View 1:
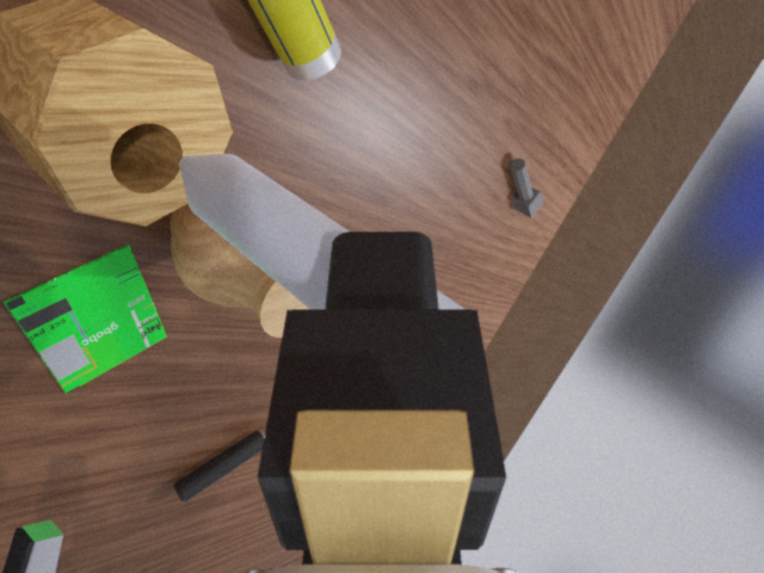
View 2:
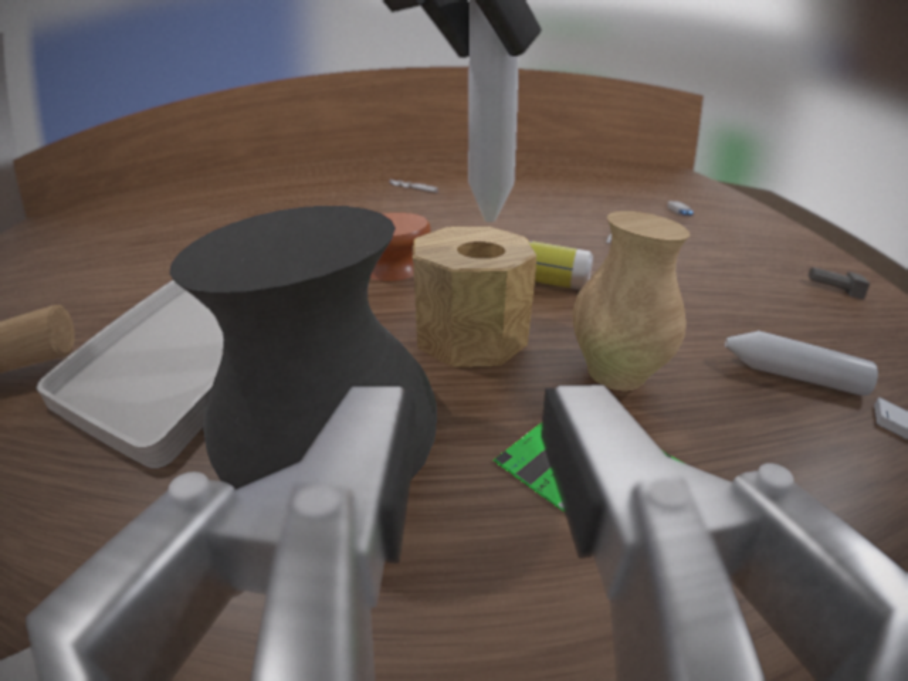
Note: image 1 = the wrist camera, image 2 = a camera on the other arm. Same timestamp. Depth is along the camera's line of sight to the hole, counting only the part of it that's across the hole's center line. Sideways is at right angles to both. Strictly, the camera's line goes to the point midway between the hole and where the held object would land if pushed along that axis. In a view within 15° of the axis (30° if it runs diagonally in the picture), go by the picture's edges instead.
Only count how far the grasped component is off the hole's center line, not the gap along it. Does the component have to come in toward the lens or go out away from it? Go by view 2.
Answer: in
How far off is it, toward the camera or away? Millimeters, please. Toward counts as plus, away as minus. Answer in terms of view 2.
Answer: -5.4 mm
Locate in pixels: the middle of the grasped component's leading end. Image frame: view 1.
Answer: (187, 163)
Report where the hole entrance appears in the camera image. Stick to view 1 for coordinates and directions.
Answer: (148, 159)
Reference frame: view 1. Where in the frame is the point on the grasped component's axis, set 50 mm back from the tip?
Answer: (295, 244)
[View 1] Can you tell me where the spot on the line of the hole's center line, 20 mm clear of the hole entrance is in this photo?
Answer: (183, 187)
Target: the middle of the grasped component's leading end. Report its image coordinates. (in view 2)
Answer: (489, 220)
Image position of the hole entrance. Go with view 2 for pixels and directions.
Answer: (481, 249)
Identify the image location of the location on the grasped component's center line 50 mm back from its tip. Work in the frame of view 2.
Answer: (492, 104)
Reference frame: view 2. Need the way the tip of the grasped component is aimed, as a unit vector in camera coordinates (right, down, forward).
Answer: [0.00, 0.84, 0.55]
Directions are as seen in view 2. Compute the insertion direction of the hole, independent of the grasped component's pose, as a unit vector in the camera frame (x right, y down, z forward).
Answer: [0.00, 0.84, 0.55]
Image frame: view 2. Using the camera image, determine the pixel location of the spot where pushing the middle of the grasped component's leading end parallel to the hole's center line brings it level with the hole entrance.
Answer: (488, 245)
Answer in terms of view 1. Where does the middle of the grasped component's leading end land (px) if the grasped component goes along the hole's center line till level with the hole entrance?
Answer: (166, 148)
